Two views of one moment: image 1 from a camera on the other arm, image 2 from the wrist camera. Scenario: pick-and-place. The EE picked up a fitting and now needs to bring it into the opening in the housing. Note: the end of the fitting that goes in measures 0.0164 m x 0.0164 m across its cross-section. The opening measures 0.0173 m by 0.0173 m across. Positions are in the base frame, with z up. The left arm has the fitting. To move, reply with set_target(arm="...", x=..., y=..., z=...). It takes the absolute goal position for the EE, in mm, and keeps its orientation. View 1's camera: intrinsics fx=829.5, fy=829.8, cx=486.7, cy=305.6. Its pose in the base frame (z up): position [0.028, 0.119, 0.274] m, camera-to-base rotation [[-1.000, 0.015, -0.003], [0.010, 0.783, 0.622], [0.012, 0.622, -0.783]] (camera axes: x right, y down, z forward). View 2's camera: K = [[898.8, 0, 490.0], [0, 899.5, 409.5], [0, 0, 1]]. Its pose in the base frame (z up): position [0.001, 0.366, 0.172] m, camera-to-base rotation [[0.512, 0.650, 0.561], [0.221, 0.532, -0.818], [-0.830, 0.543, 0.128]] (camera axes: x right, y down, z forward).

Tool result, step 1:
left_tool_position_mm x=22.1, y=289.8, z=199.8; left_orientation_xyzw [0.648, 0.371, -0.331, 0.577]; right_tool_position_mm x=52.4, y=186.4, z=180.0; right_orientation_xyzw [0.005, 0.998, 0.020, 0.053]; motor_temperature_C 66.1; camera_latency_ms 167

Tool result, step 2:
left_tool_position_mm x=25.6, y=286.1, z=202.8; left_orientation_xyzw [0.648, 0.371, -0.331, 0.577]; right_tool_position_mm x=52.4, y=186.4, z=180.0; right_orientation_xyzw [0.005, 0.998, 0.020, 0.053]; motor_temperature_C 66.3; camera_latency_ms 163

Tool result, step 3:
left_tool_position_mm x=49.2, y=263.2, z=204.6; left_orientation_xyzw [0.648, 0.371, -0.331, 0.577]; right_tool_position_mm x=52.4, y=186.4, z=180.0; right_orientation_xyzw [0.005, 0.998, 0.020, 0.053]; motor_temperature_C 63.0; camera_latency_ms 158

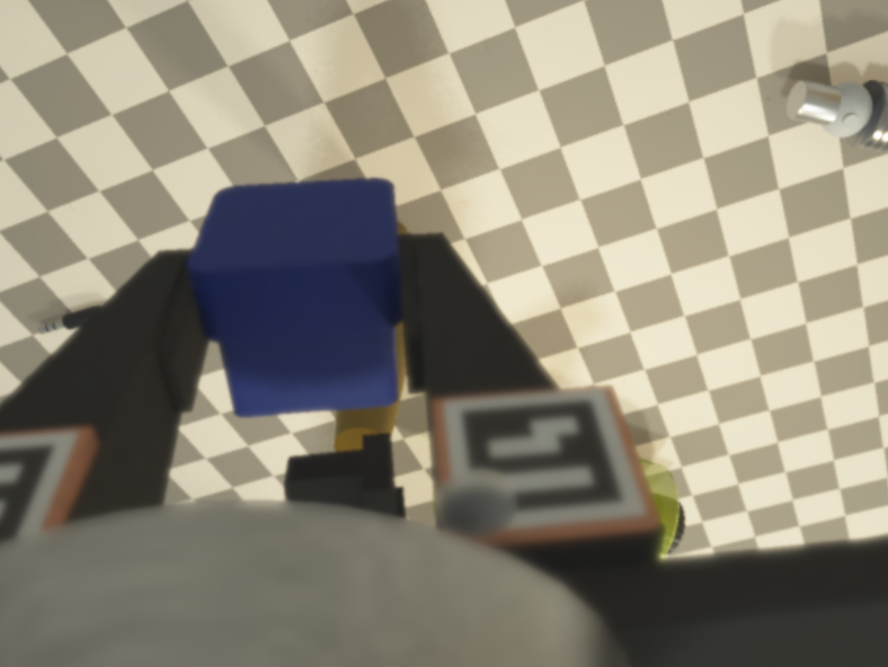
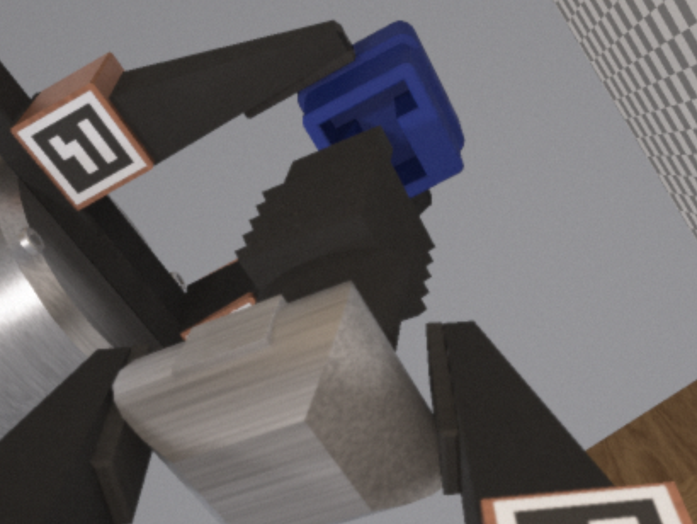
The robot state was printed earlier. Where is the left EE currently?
x=49.2, y=263.2, z=204.6
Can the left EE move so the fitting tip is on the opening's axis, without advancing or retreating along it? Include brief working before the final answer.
Now at x=49.2, y=263.2, z=204.6
Move by x=1.7, y=0.5, z=-4.4
x: 49.2 + 1.7 = 50.9
y: 263.2 + 0.5 = 263.7
z: 204.6 - 4.4 = 200.2
Answer: set_target(arm="left", x=50.9, y=263.7, z=200.2)
